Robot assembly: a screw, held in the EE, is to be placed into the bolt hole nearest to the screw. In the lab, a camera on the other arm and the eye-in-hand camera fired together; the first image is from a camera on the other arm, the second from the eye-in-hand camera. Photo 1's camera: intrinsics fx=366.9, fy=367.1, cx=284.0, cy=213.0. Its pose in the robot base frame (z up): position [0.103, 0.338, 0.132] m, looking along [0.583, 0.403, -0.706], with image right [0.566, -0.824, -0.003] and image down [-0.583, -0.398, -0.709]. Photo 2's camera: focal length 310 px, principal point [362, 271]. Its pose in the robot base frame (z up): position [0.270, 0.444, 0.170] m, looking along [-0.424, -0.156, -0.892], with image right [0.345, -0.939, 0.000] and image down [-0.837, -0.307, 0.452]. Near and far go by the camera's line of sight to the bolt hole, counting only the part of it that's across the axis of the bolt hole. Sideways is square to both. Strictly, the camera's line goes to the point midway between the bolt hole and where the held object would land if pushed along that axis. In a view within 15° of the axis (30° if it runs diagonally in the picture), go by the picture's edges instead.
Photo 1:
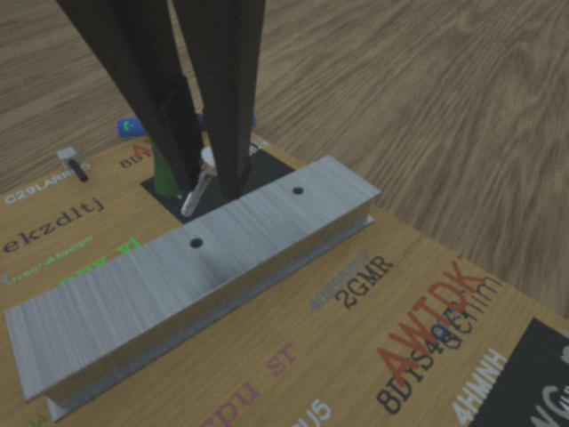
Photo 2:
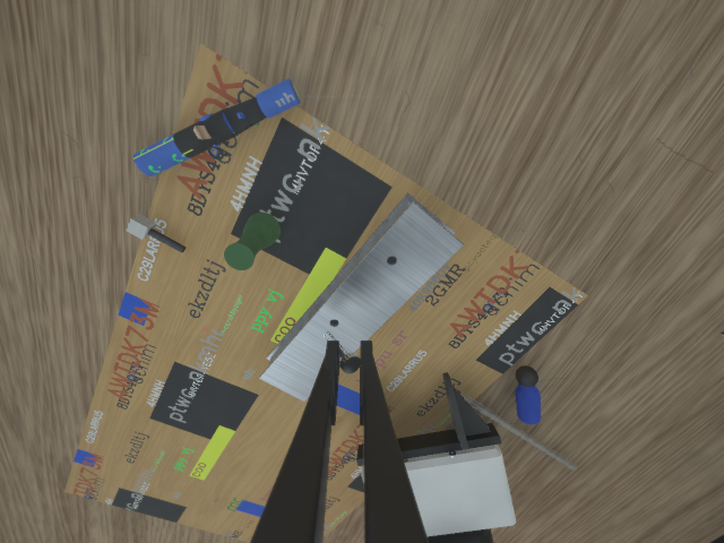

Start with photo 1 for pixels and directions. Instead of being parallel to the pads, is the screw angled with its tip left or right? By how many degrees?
Left, 29°
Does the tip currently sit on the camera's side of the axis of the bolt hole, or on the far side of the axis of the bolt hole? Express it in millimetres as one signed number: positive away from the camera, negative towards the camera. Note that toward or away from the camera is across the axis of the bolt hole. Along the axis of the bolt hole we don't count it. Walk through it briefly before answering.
Photo 1: tip at [186, 212], bolt hole at [196, 243]
Photo 2: tip at [327, 334], bolt hole at [334, 323]
Let g be the gap along the axis, d the offset away from photo 1's camera, and s the offset to the right in photo 1
s ≈ -0.8 mm
In photo 1 it looks 12.1 mm out along the axis: 0.67 g + 0.74 d = 12.1
In photo 2 it looks 6.7 mm out along the axis: 0.6 g - 0.58 d - 0.55 s = 6.7
Solving: g = 14.0 mm, d = 3.7 mm
So: +3.7
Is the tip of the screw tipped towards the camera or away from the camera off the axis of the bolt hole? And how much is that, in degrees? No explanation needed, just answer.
Away, 13°
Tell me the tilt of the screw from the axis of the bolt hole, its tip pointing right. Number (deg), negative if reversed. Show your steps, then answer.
Tip at [186, 212]
20 mm back along its center line: [204, 177]
If it were straight, that would be at [174, 170]
The difference has a component of 27.0 px right
At about 3.0 px/mm, that's 27.0 / 3.0 = 9.0 mm
Its rear end leans asin(9.0 / 20) = 27° that way, so its tip points left
So: -27
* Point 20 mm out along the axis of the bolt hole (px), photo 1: [186, 206]
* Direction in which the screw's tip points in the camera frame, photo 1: [-0.49, 0.60, 0.64]
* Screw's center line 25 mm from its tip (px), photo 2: [347, 359]
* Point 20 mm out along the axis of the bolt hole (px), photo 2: [331, 345]
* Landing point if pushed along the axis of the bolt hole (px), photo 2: [329, 319]
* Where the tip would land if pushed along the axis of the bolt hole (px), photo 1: [192, 237]
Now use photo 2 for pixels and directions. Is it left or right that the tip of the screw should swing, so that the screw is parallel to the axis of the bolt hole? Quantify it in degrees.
Right, 28°
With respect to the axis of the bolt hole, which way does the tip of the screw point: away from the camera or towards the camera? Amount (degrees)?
Away, 11°
